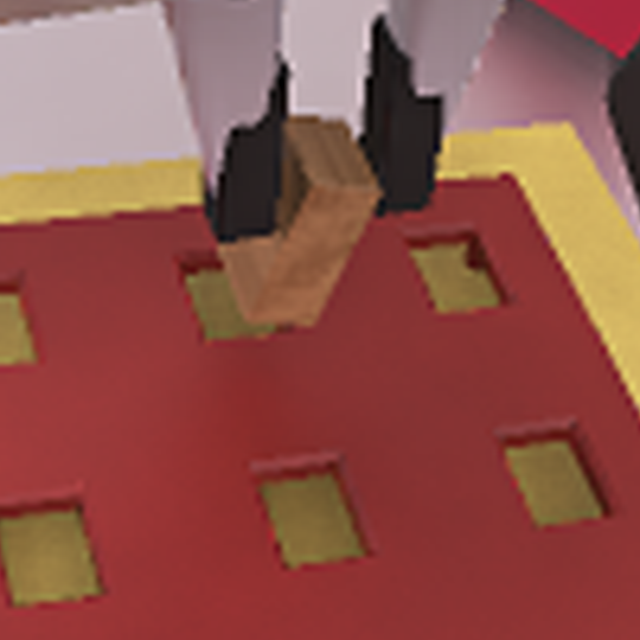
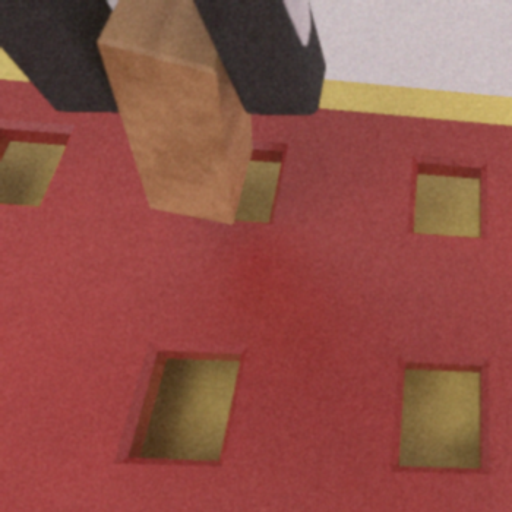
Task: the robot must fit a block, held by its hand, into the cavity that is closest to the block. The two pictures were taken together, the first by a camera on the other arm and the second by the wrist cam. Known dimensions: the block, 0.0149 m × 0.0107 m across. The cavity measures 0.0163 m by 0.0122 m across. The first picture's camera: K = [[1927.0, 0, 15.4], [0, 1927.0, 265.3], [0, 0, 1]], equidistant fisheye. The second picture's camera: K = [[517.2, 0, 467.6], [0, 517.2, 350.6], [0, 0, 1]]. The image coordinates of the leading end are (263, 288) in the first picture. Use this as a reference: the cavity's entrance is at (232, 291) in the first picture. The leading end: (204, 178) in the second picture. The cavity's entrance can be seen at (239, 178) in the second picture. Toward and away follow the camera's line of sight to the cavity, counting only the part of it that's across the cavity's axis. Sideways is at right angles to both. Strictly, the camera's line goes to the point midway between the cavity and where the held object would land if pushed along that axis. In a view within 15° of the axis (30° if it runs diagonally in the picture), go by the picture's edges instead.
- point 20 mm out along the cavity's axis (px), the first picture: (251, 194)
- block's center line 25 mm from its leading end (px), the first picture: (327, 155)
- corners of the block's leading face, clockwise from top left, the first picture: (218, 252), (280, 256), (308, 325), (245, 321)
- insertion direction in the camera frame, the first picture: [-0.06, 0.70, 0.71]
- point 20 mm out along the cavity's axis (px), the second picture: (197, 78)
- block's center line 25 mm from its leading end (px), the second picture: (178, 18)
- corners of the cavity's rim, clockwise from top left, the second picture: (213, 141), (282, 147), (267, 218), (193, 213)
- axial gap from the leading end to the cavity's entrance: 11.2 mm
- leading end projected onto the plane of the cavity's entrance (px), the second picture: (228, 225)
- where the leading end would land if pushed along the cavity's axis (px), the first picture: (252, 341)
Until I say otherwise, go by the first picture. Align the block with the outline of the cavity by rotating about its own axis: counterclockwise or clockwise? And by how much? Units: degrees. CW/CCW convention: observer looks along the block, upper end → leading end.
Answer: 0°
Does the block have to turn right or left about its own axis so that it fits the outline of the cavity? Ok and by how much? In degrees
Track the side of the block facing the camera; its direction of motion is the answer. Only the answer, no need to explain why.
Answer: 0°
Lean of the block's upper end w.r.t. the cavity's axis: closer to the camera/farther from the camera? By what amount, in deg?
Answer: farther, 6°
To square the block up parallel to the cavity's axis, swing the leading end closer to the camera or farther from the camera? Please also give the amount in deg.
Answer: farther, 6°
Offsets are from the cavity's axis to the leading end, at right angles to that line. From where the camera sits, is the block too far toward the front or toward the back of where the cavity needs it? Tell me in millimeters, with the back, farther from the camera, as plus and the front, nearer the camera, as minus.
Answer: -9.3 mm
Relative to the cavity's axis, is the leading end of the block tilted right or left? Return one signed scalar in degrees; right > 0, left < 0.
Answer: -11
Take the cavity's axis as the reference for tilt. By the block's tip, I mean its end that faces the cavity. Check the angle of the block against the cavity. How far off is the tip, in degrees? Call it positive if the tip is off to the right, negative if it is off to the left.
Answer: -11°
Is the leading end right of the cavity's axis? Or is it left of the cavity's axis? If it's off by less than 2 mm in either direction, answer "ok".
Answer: right
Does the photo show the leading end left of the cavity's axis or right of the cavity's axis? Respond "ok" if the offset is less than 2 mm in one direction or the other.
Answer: right
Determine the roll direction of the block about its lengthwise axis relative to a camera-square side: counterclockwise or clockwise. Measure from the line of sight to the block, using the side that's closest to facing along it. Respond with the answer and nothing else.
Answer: counterclockwise
